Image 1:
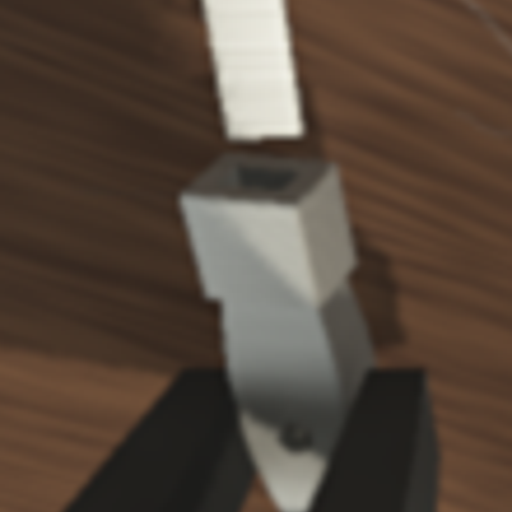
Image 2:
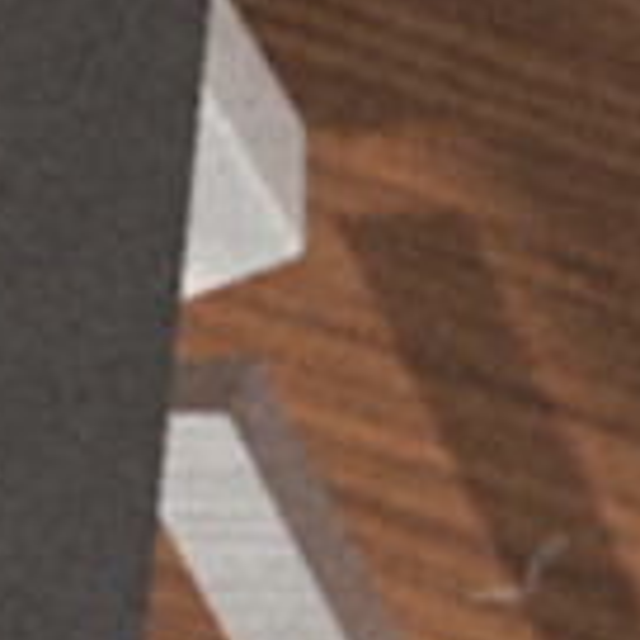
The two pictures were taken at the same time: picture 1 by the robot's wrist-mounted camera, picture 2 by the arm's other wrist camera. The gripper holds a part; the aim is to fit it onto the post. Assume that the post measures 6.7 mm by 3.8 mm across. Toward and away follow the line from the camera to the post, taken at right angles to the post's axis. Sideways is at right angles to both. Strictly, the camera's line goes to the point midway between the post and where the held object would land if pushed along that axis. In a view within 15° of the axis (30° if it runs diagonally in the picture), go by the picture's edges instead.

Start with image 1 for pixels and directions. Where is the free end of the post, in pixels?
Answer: [266, 126]
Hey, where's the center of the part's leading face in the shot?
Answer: [259, 178]
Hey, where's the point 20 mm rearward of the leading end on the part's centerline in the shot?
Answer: [297, 340]
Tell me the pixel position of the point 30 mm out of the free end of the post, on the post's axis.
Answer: [305, 373]
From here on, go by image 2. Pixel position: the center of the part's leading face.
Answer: [181, 235]
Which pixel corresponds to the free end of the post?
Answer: [180, 385]
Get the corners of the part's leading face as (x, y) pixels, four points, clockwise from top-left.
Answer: [61, 215], [306, 124], [307, 257], [51, 351]
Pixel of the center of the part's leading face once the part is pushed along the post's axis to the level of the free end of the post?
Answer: [236, 342]
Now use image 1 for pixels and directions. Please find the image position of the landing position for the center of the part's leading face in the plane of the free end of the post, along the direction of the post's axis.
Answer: [248, 114]
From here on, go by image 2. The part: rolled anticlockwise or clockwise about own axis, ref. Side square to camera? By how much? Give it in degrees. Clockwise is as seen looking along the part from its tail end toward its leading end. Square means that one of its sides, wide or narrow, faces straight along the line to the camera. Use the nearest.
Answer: 20° clockwise
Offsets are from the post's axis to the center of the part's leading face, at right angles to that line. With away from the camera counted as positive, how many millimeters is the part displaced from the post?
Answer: 0.9 mm
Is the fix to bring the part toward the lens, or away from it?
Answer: Toward the lens, 0.9 mm.
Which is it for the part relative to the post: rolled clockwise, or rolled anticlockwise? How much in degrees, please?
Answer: 23° anticlockwise
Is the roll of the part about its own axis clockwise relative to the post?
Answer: no
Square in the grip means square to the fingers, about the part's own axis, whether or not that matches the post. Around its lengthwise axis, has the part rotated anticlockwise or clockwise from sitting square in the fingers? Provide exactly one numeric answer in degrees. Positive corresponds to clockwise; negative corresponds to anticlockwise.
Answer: -11
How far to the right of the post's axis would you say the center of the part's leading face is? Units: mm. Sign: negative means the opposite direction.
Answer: 3.3
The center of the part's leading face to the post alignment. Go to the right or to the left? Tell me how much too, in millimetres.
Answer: 3.3 mm left
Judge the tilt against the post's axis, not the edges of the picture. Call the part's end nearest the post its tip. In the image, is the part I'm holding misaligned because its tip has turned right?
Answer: Yes
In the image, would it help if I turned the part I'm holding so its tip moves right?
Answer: No
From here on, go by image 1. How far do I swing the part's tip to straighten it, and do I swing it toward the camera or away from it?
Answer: 2°, toward the camera
